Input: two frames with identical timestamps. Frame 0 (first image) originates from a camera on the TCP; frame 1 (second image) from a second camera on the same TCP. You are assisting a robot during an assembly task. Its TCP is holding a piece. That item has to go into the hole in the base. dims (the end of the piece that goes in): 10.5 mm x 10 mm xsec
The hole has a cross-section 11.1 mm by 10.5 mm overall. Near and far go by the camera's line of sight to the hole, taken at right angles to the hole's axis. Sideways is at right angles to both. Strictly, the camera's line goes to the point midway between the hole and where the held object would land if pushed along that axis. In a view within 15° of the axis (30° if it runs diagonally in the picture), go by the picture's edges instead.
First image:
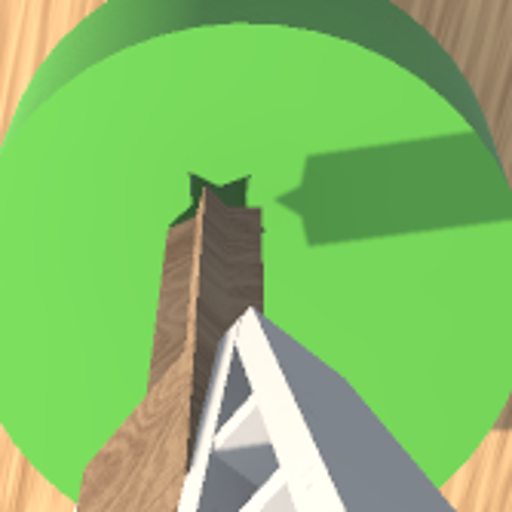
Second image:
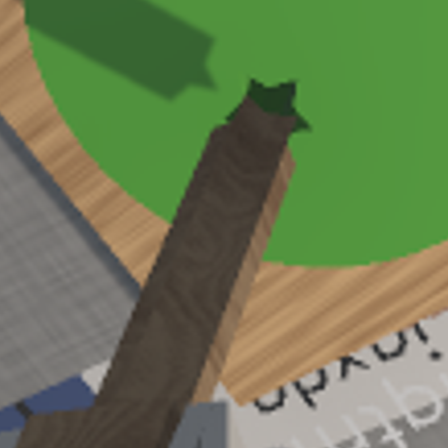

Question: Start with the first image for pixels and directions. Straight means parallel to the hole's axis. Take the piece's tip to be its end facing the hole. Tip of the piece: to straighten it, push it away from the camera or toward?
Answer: Toward
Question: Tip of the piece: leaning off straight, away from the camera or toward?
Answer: Away
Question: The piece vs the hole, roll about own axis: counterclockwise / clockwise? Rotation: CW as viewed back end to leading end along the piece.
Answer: Clockwise
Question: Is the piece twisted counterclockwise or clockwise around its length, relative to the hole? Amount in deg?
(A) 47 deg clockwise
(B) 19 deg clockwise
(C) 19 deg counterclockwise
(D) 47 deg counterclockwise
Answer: B
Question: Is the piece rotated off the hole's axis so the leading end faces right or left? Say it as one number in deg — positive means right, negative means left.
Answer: 0
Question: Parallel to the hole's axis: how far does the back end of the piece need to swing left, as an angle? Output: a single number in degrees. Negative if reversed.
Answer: 0
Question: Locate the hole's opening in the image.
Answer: (218, 214)
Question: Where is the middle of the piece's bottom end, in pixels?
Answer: (218, 233)
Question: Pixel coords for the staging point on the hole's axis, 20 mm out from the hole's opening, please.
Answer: (214, 277)
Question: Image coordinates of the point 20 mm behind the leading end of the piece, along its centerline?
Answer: (215, 290)
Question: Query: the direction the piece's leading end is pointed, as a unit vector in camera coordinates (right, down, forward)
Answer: [0.00, -0.41, 0.91]
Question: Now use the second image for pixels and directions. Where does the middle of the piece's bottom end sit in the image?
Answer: (259, 134)
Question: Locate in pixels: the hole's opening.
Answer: (268, 111)
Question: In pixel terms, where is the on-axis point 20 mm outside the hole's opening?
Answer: (240, 192)
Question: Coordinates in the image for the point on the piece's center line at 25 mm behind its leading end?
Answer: (214, 248)
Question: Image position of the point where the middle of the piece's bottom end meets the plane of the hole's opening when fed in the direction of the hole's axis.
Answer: (267, 110)
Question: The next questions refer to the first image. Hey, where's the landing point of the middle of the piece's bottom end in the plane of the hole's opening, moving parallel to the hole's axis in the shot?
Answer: (219, 214)
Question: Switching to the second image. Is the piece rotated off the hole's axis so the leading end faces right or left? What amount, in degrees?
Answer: Right, 1 deg
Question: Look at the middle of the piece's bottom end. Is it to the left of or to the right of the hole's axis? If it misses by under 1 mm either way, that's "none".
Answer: none
